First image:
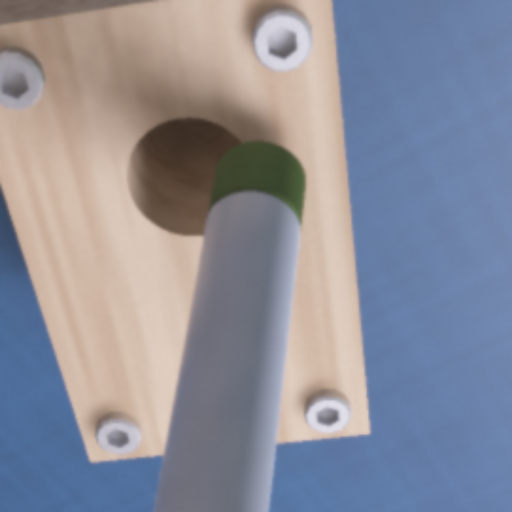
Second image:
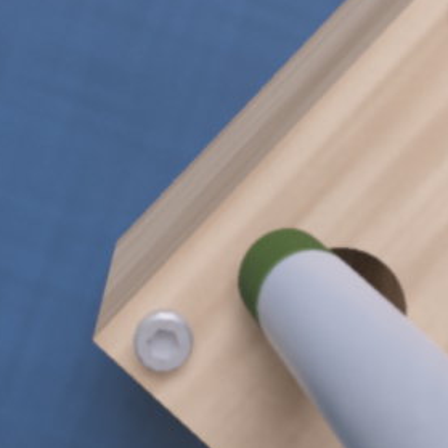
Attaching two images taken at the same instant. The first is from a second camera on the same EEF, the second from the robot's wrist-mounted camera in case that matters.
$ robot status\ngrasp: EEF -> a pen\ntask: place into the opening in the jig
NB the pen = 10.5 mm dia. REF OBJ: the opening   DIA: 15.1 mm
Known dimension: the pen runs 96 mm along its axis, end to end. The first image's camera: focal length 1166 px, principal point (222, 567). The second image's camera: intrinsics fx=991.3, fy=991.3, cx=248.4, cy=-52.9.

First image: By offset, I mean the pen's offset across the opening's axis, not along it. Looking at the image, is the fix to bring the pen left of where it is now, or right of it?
The fix is to bring it left.
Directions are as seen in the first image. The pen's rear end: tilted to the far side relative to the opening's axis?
Yes
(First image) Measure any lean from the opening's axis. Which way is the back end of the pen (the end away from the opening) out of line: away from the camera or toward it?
Away from the camera
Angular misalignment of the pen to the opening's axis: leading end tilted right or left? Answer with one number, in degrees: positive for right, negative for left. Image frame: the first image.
+4
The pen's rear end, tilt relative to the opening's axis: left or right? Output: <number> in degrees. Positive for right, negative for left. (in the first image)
-4
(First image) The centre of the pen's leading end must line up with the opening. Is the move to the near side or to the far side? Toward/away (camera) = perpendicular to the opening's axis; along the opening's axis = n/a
Far side
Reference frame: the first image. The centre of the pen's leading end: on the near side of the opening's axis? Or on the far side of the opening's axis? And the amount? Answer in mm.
Near side, 2.4 mm
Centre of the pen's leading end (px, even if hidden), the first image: (261, 174)
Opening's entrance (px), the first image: (190, 179)
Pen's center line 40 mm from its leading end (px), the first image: (221, 443)
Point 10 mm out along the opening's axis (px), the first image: (186, 224)
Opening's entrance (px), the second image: (339, 314)
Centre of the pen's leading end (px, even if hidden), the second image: (282, 274)
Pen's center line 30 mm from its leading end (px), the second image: (386, 390)
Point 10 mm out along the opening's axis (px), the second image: (354, 353)
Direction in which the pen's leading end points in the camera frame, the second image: [-0.24, 0.01, 0.97]
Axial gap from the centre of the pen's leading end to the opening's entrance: 2.3 mm
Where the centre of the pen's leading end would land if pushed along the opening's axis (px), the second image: (280, 267)
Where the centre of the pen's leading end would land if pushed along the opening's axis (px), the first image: (261, 164)
